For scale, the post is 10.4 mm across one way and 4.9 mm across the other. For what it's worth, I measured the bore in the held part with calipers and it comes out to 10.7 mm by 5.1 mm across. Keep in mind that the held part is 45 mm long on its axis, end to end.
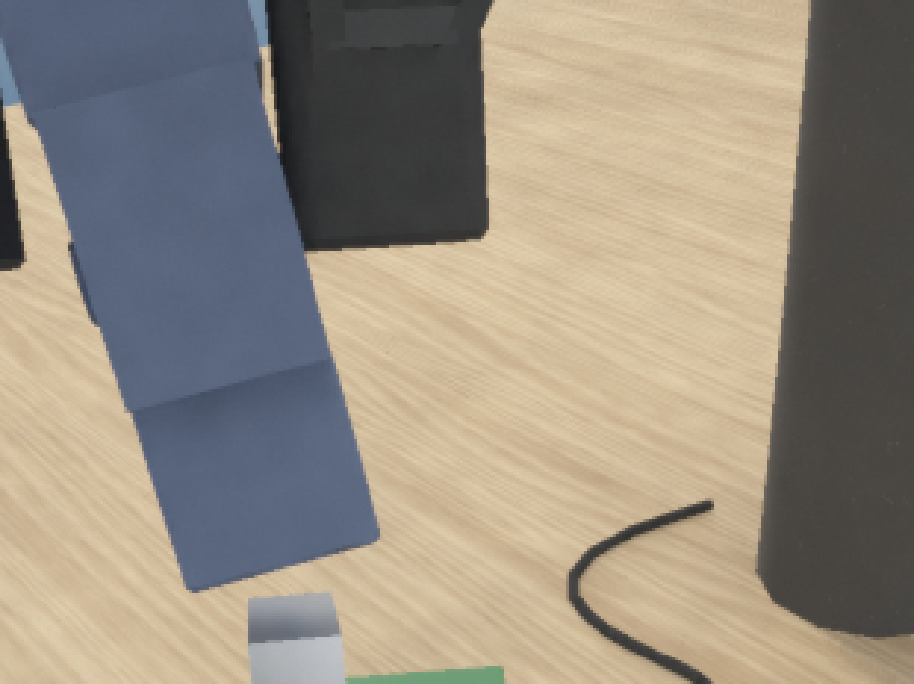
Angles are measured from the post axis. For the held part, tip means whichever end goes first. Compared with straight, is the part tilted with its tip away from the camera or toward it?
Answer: It's tilted with its tip toward the camera.
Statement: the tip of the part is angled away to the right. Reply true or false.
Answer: true
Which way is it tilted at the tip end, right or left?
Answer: right
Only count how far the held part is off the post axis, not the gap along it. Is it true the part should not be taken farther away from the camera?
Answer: Yes
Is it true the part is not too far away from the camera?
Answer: No
